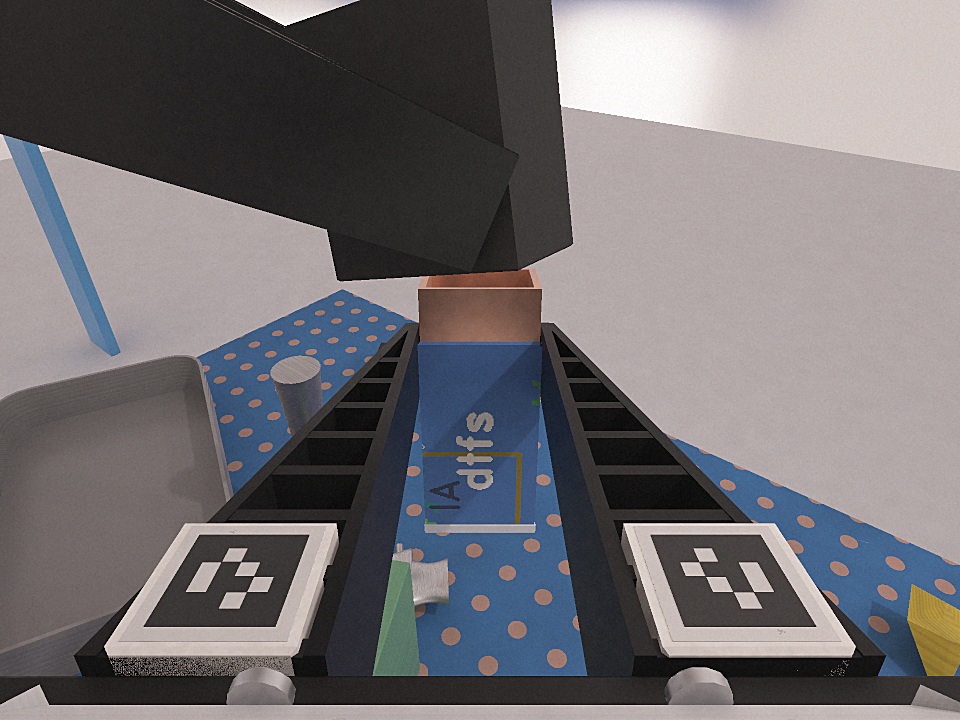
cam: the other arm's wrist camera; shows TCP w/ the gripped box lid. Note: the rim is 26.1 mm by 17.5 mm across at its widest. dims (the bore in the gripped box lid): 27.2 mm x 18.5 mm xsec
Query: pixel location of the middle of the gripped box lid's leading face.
(457, 263)
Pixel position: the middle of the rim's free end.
(479, 278)
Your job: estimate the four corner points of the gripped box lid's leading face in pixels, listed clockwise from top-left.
(337, 281), (414, 257), (573, 245), (518, 271)
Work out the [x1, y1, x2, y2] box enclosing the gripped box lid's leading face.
[337, 245, 573, 281]
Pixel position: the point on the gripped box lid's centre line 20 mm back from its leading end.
(437, 123)
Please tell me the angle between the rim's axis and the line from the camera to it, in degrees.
75°
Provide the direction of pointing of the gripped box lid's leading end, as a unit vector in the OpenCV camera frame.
[0.14, 0.95, 0.28]
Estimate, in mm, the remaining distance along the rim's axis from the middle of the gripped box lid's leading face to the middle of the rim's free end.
13.3 mm
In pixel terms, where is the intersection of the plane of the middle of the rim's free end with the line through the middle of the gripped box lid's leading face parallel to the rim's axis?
(458, 345)
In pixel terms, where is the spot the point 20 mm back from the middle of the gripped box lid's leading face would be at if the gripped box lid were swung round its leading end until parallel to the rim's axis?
(455, 121)
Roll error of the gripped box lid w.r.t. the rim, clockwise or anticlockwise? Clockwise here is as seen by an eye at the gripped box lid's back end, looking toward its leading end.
clockwise
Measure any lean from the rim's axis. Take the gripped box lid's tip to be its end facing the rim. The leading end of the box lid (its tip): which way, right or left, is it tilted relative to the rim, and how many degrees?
Right, 8°
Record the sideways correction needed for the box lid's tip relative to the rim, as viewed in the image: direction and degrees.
Left, 8°
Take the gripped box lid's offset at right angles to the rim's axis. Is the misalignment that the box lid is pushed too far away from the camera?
No
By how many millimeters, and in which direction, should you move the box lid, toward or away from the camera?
40.7 mm away from the camera
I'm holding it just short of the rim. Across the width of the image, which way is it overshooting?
To the left.
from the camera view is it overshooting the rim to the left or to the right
to the left
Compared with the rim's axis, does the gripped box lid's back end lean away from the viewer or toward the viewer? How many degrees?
away, 6°
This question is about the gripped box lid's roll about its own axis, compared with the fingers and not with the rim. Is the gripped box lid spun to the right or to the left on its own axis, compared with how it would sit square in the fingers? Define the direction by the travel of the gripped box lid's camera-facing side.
left
